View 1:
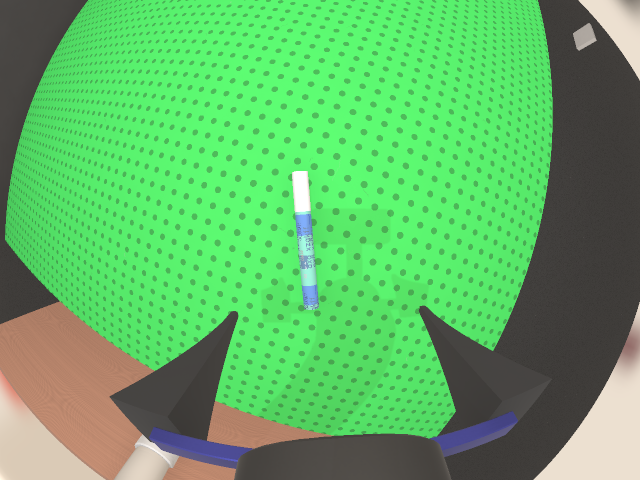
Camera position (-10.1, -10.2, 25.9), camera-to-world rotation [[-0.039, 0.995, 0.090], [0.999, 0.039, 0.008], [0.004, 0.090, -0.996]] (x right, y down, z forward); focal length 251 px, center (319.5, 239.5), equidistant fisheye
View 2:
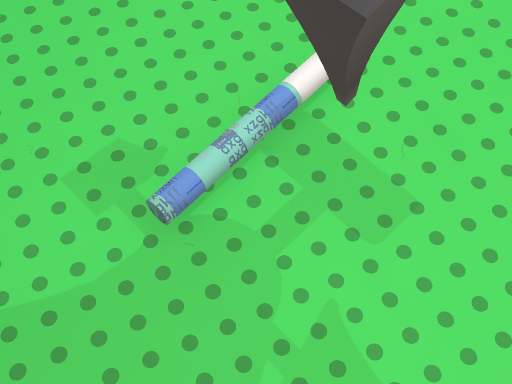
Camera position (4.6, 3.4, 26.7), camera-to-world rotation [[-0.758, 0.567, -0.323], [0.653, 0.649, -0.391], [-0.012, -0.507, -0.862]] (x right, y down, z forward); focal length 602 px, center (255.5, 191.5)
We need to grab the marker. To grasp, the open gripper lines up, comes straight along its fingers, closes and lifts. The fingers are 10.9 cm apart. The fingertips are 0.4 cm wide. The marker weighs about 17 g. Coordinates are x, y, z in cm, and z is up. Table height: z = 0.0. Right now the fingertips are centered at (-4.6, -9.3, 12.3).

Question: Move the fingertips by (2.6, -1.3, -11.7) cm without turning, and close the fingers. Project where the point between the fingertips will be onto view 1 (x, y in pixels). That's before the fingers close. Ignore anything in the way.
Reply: (311, 294)

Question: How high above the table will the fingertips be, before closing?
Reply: 0.6 cm

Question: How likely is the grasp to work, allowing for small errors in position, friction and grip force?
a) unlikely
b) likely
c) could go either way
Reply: b

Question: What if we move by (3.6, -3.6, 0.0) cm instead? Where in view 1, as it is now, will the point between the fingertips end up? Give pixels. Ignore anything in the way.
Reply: (268, 362)

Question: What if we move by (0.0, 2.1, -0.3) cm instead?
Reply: (364, 312)

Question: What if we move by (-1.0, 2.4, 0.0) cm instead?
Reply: (372, 298)

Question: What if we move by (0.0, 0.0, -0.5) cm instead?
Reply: (329, 311)

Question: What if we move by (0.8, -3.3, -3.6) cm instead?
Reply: (281, 303)

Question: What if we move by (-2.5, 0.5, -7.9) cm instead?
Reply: (332, 252)

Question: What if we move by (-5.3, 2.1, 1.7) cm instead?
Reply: (380, 224)

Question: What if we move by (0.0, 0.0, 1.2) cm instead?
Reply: (330, 322)
